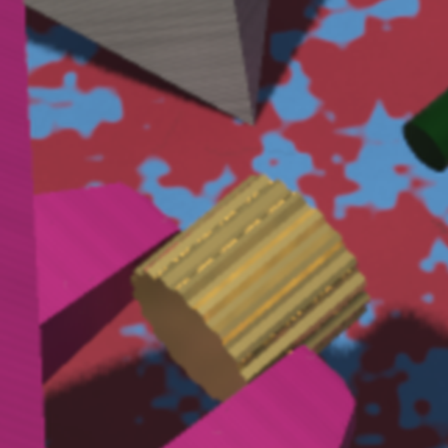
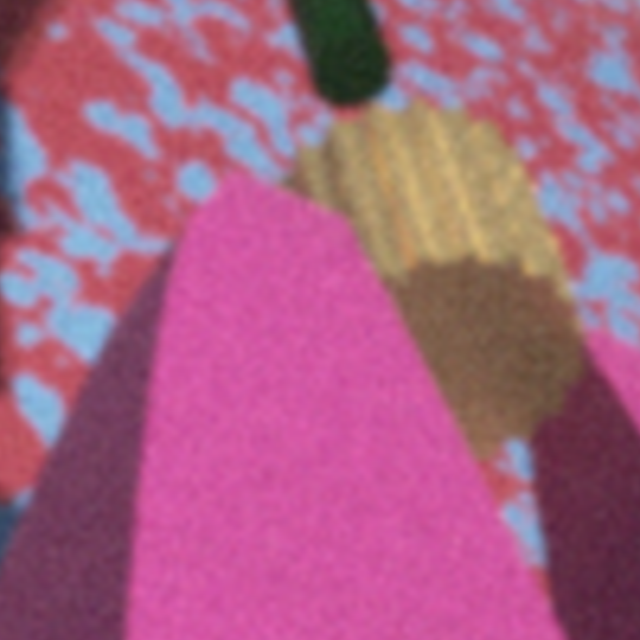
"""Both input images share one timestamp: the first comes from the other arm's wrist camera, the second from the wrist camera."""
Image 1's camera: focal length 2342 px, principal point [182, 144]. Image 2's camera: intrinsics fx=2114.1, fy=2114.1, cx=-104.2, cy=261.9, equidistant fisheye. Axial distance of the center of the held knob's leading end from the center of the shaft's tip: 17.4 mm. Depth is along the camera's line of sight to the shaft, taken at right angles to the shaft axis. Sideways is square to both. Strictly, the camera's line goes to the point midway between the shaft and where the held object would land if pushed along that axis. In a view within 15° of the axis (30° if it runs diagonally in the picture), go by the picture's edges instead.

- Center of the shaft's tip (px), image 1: [423, 147]
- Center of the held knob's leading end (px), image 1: [307, 244]
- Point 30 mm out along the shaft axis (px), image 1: [219, 318]
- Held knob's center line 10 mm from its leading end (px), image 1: [238, 302]
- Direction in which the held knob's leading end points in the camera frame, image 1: [0.74, -0.59, 0.32]
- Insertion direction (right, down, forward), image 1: [0.74, -0.59, 0.32]
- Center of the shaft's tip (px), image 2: [352, 73]
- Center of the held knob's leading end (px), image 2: [397, 210]
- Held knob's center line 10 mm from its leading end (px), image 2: [426, 301]
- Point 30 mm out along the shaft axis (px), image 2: [434, 326]
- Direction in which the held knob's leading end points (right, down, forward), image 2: [-0.01, -0.62, 0.78]
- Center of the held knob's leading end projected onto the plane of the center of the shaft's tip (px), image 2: [352, 73]
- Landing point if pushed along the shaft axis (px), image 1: [423, 147]
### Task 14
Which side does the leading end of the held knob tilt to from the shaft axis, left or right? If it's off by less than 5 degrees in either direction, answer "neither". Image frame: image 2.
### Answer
neither
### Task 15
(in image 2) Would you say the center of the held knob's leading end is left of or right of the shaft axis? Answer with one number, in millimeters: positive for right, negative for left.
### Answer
0.0
